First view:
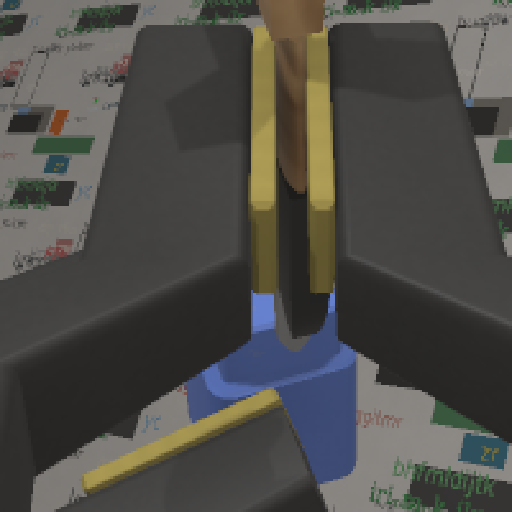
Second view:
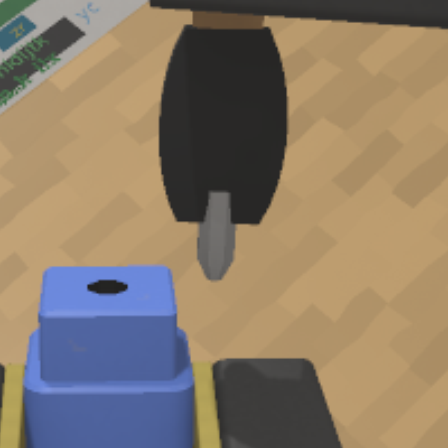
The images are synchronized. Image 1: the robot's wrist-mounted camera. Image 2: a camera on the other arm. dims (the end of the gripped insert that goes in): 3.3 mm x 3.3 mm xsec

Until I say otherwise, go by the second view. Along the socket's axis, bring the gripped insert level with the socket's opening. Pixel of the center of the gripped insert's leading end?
[214, 286]
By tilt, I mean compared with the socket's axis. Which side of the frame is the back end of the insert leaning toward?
Right
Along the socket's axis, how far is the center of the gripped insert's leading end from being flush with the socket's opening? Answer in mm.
0.8 mm
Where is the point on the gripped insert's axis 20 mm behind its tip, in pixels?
[226, 57]
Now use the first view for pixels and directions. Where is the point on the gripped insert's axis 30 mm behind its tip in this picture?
[291, 100]
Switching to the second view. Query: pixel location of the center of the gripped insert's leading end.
[214, 278]
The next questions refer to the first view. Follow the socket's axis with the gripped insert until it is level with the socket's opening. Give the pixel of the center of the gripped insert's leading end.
[294, 351]
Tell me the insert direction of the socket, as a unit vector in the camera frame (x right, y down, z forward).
[0.03, 0.84, 0.55]
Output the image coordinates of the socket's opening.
[263, 276]
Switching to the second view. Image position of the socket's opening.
[107, 287]
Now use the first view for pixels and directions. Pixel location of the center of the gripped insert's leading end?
[294, 345]
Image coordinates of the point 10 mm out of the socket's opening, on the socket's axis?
[260, 200]
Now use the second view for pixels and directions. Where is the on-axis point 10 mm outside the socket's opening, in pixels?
[106, 180]
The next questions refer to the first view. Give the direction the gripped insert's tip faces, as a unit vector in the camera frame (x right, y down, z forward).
[0.02, 0.82, 0.57]
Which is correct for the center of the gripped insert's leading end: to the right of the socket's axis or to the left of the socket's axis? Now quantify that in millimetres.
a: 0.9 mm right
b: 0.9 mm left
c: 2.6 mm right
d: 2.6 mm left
c
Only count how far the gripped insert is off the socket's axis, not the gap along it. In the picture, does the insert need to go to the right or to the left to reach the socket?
It needs to go to the left.
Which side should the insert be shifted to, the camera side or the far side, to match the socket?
The far side, 9.3 mm.
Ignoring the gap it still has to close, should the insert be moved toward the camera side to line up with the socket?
No
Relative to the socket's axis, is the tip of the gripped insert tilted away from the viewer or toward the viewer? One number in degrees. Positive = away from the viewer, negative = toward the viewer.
2
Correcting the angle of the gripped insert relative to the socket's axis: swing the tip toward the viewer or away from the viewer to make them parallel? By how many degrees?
toward, 2 deg
